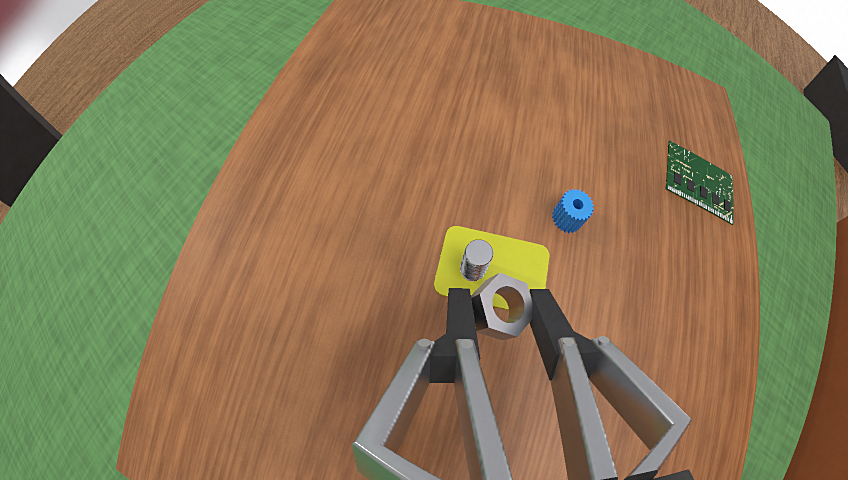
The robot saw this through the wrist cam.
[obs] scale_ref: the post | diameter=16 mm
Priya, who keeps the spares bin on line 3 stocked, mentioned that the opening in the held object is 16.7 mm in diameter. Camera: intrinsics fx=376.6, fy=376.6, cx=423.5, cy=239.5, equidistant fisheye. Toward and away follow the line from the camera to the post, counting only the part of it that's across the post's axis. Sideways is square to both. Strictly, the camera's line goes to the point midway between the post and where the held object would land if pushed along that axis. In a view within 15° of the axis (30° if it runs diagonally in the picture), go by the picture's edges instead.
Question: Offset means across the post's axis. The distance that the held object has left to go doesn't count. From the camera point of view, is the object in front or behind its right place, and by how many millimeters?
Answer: In front, 28 mm

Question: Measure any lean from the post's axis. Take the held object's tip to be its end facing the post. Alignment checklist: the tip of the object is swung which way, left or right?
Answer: left

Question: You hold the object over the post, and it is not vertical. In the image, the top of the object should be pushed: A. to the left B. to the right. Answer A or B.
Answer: A

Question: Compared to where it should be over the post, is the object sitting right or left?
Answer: right
